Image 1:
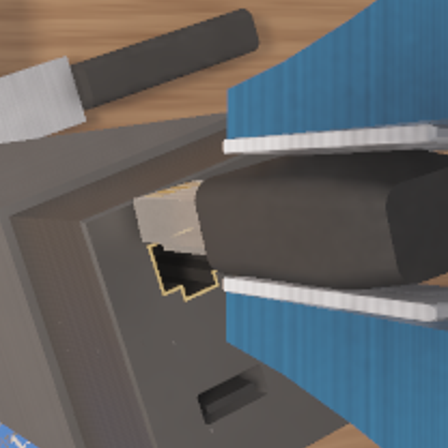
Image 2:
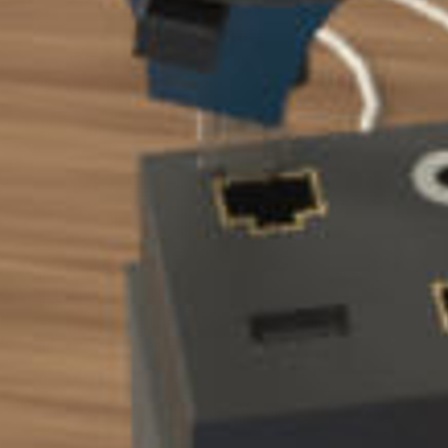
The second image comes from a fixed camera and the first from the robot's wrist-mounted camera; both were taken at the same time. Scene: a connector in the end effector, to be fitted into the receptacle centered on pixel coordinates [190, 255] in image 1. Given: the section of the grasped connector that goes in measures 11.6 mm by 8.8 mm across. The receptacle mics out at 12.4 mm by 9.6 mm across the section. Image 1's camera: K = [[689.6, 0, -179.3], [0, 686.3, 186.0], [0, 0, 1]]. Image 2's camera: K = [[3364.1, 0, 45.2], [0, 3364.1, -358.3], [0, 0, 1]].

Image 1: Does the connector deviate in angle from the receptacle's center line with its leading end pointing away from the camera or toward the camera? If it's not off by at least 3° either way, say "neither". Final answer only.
neither
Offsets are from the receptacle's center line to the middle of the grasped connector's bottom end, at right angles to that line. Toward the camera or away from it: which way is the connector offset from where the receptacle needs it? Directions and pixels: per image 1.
Toward
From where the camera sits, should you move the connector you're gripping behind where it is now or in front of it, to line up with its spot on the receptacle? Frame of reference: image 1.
Behind
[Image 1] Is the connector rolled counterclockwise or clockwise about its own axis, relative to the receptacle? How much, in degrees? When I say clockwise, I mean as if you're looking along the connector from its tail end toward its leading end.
clockwise, 6°
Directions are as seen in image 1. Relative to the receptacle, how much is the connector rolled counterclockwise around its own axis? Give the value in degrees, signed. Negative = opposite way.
-6
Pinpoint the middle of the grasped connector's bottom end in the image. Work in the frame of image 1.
(168, 210)
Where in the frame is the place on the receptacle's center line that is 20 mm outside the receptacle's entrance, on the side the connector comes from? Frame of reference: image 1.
(310, 270)
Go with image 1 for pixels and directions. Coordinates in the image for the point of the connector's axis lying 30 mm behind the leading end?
(368, 218)
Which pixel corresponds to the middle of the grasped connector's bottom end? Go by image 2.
(243, 151)
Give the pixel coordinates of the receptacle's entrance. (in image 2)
(269, 197)
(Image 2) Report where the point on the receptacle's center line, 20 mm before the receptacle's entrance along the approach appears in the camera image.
(268, 79)
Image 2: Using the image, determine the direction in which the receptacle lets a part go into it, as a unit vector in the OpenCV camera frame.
[0.04, 0.84, 0.55]
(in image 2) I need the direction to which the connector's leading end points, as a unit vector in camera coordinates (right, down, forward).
[0.04, 0.84, 0.55]
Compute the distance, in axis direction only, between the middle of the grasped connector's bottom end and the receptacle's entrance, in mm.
1.1 mm
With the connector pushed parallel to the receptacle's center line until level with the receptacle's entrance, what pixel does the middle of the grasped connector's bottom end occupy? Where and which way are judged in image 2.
(243, 157)
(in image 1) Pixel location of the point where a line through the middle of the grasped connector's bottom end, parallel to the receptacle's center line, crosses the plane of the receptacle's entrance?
(163, 210)
